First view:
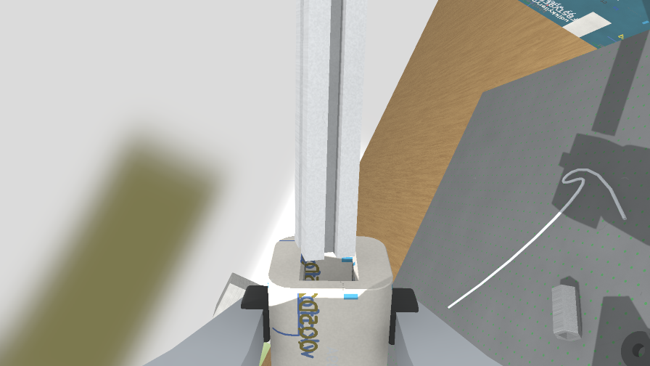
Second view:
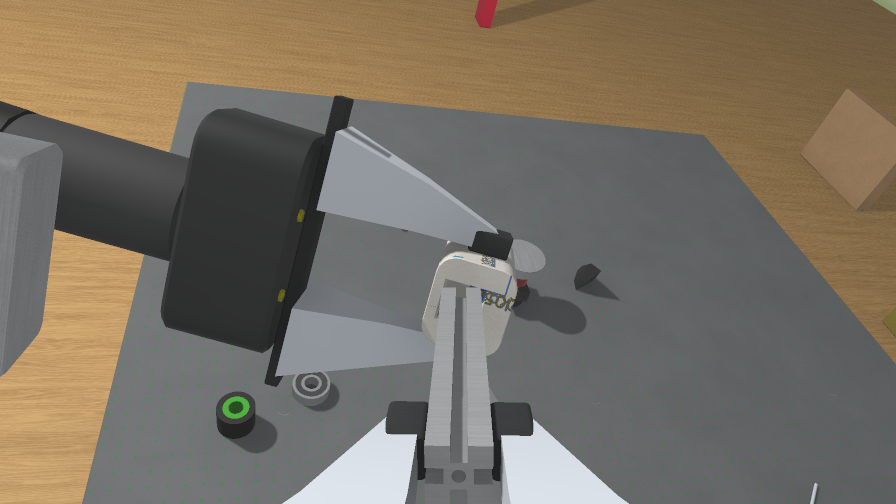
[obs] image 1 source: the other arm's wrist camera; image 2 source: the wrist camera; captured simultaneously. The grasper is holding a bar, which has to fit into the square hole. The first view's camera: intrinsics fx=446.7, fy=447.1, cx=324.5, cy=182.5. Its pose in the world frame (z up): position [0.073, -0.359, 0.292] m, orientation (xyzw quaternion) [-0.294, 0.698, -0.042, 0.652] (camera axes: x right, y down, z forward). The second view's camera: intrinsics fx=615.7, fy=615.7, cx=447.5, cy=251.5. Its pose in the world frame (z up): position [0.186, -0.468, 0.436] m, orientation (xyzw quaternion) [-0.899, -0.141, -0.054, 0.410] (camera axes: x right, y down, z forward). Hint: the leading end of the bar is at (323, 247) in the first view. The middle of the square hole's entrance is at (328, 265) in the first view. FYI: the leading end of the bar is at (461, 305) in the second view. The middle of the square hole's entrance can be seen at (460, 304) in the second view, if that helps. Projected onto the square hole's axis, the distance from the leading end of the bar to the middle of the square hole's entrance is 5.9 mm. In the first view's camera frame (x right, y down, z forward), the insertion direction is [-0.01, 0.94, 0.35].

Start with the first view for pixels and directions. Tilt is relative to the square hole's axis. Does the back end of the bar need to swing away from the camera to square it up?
No
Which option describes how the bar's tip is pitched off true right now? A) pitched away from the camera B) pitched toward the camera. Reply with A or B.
B
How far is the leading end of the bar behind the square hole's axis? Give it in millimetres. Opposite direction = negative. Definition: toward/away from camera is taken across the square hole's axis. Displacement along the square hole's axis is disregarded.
0.1
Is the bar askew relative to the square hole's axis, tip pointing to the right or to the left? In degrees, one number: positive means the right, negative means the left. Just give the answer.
-1.0
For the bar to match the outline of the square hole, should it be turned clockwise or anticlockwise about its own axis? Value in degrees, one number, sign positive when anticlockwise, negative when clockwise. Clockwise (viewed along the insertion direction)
-15.7
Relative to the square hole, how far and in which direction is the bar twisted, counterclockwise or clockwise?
It's twisted 15.7° counterclockwise.
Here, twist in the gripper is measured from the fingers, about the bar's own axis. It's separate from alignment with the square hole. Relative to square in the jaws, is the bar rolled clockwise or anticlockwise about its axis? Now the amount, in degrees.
0.0°
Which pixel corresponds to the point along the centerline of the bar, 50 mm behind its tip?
(328, 80)
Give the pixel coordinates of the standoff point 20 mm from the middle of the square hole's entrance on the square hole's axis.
(329, 205)
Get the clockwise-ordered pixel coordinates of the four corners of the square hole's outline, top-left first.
(305, 252), (352, 253), (355, 279), (302, 278)
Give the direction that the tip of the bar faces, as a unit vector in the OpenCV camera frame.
[-0.03, 0.96, 0.29]
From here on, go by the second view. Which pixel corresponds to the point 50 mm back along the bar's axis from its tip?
(460, 360)
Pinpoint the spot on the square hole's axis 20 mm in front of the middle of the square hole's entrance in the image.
(457, 321)
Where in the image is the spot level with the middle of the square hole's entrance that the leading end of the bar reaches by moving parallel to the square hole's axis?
(461, 301)
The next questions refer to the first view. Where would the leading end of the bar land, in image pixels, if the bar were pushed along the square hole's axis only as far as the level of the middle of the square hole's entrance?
(323, 264)
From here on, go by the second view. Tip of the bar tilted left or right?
Left
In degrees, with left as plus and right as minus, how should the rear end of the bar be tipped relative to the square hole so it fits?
+3.4°
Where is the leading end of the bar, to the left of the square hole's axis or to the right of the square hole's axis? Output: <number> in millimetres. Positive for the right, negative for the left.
0.3
